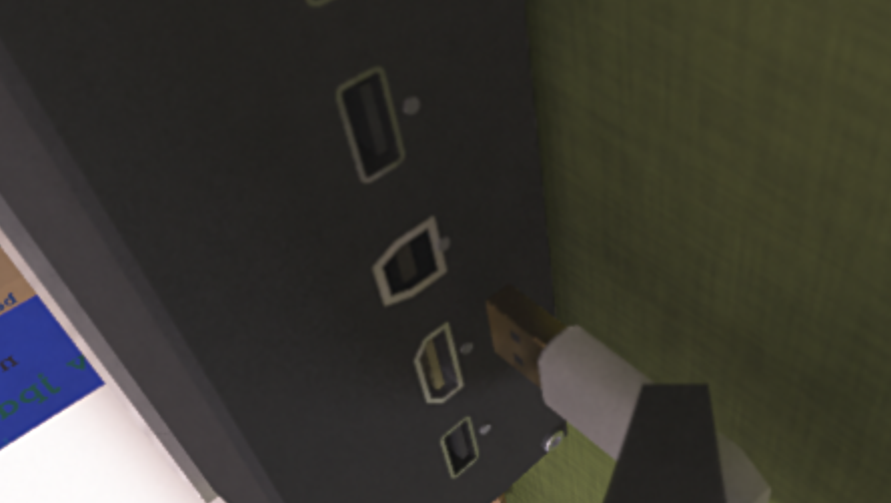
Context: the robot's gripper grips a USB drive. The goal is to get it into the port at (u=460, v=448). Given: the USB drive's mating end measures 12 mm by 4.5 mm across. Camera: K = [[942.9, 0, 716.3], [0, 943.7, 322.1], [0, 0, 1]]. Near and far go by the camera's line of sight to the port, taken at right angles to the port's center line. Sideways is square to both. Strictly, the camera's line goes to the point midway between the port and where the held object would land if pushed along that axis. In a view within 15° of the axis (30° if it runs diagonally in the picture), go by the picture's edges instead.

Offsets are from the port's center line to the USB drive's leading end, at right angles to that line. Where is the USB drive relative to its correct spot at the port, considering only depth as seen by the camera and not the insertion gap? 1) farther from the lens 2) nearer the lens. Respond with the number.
2
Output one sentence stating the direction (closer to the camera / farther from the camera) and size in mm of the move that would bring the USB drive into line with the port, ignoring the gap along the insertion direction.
Move it 27.6 mm farther from the camera.
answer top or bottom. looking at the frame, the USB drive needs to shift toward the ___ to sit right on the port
bottom
